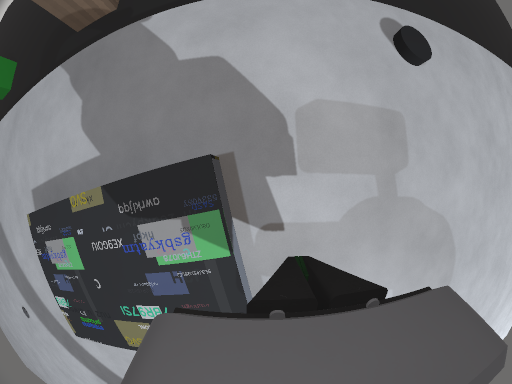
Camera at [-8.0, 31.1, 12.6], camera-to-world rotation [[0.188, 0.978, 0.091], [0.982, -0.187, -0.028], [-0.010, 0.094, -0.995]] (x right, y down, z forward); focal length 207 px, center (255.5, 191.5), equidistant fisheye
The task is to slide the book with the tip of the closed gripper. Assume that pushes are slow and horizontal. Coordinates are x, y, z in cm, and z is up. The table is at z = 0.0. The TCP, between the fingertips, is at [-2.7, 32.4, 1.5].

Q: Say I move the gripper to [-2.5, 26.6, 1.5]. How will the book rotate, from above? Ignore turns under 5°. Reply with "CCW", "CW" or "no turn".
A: no turn

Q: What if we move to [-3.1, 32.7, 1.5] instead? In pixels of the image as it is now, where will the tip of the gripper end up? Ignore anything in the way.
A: [301, 252]

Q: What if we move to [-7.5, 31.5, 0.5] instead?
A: [267, 179]
